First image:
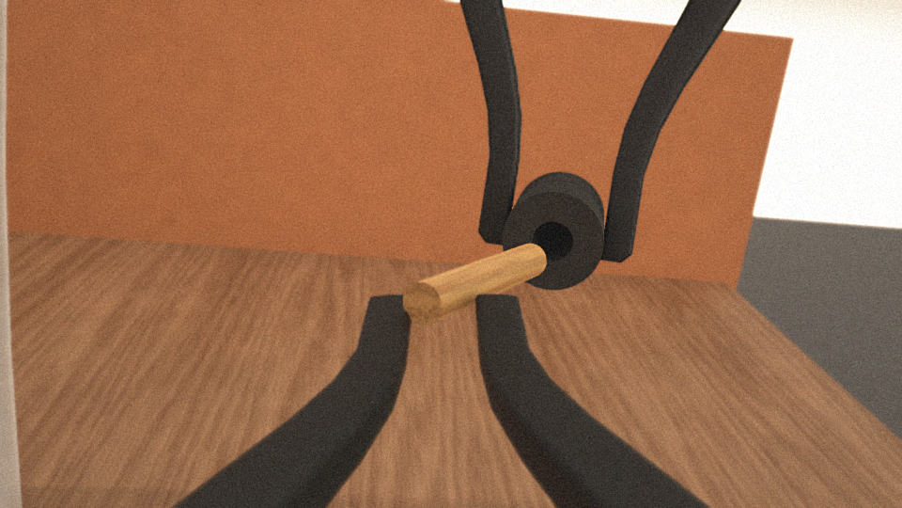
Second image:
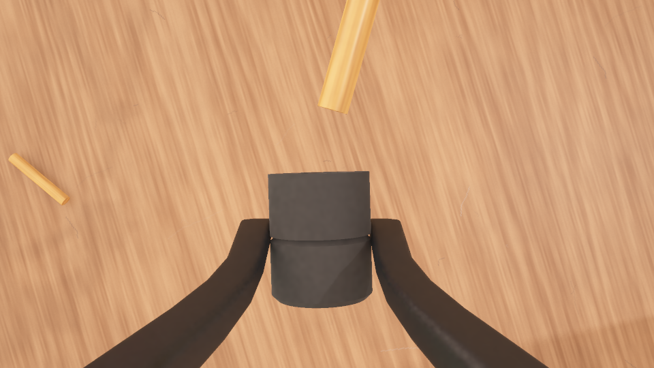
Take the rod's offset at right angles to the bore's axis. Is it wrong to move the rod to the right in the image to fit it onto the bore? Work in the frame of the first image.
No
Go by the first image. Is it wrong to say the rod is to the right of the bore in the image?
Yes
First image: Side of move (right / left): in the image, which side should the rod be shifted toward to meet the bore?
Right
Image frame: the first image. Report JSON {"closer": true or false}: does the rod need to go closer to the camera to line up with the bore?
{"closer": true}
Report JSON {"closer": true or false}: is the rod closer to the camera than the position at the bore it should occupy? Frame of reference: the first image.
{"closer": false}
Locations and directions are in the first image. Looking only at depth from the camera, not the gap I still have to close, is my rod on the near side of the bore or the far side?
It's on the far side.
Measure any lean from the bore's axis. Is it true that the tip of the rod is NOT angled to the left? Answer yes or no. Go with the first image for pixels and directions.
yes
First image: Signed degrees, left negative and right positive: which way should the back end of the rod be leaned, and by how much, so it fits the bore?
+18°
